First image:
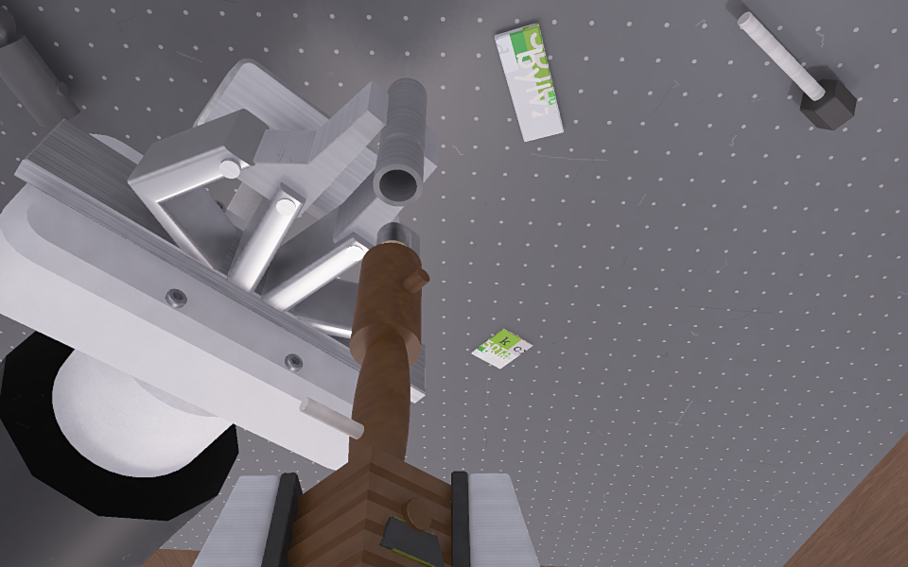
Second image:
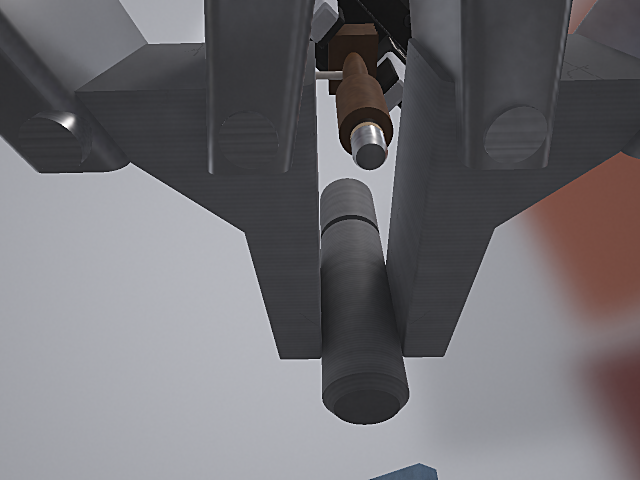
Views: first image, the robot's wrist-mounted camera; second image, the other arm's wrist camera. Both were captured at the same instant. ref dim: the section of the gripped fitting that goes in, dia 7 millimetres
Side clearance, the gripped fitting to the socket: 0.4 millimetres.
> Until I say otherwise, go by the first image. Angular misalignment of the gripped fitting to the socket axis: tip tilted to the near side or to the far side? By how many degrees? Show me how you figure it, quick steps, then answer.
Tip at (394, 233)
50 mm back along its center line: (378, 435)
If it were straight, that would be at (374, 435)
The difference has a component of 0.5 px to the near side
At about 4.09 px/mm, that's 0.5 / 4.09 = 0.1 mm
Its back end leans asin(0.1 / 50) = 0° that way
=> 0 degrees
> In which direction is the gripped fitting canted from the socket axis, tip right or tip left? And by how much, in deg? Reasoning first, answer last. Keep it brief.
Tip at (394, 233)
50 mm back along its center line: (378, 435)
If it were straight, that would be at (374, 435)
The difference has a component of 4.3 px right
At about 6.83 px/mm, that's 4.3 / 6.83 = 0.6 mm
Its back end leans asin(0.6 / 50) = 1° that way, so its tip points left
=> left, 1 degree
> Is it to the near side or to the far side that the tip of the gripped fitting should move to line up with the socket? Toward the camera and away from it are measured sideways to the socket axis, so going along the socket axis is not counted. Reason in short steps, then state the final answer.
The first image: tip at (394, 233), socket at (398, 185)
The second image: tip at (370, 157), socket at (346, 201)
Let g be the gap along the axis, d the offset away from the first image's camera, and s the offset to the right in the first image
s ≈ 0.2 mm
In the first image it looks 9.7 mm out along the axis: 0.54 g + 0.84 d = 9.7
In the second image it looks 5.5 mm across the axis (right is positive): 0.66 d + 0.75 s = 5.5
Solving: g = 5.4 mm, d = 8.1 mm
=> near side
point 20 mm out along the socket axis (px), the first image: (391, 245)
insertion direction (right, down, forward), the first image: [-0.01, -0.65, 0.76]
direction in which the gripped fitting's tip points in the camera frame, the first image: [-0.02, -0.65, 0.76]
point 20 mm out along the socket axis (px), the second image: (341, 152)
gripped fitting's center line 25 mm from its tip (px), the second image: (361, 108)
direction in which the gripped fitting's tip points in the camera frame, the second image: [0.00, 0.62, -0.79]
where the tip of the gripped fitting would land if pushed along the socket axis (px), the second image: (373, 170)
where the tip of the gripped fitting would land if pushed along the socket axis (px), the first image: (395, 218)
